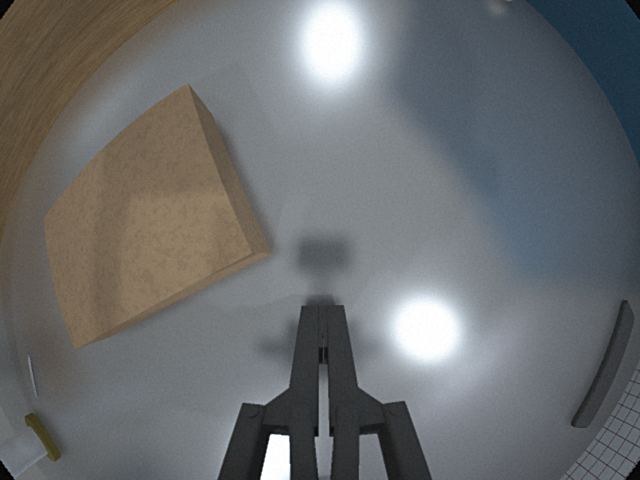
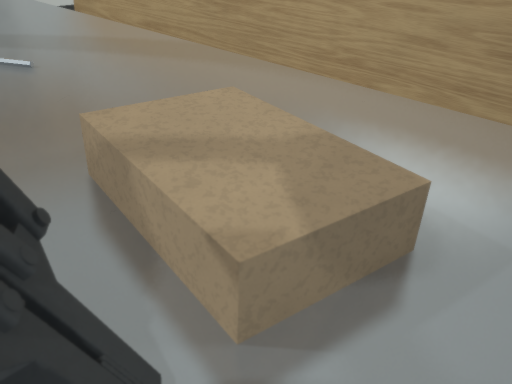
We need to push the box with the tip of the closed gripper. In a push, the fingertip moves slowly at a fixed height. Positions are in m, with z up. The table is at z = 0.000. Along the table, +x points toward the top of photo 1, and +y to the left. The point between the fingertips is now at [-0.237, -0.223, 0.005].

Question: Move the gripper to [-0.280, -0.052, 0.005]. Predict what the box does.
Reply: It slides along with almost no turn.

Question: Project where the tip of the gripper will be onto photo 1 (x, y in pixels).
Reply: [87, 346]
